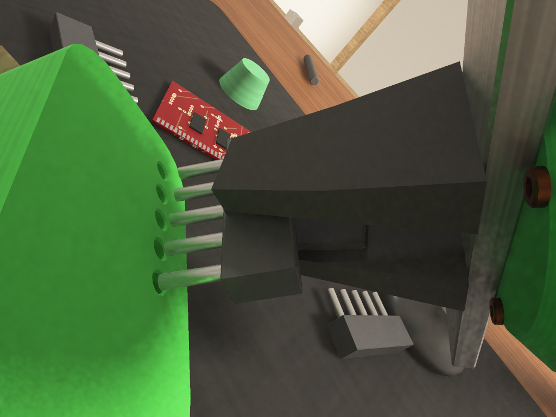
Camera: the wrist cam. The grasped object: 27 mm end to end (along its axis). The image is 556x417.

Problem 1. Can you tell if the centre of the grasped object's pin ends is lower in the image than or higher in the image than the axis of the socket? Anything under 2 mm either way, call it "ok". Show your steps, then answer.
Leading end at (172,220), socket at (161,219)
Gap along the axis ≈ 2.0 mm
Pushed straight in, it lands at (164,223)
Its miss has a component of 4.2 px toward the bottom of the picture
Scale that way ≈ 4.49 px/mm
Offset = 4.2 / 4.49 = 0.9 mm
Final answer: ok
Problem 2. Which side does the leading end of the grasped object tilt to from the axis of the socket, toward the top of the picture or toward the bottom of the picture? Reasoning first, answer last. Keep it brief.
Leading end at (172,220)
10 mm back along its center line: (215,212)
If it were straight, that would be at (213,206)
The difference has a component of 7.1 px toward the bottom of the picture
At about 4.52 px/mm, that's 7.1 / 4.52 = 1.6 mm
Its back end leans asin(1.6 / 10) = 9° that way, so its leading end points toward the top of the picture
Final answer: up
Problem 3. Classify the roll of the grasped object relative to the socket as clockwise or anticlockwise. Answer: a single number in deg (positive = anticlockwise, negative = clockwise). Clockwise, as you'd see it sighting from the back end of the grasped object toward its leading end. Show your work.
Across its leading end, its midline runs from (160,289) to (180,169)
Matched to the socket, that would run from (162,291) to (179,166)
So it's rolled about 4° clockwise
Final answer: -4
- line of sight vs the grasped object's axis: 69°
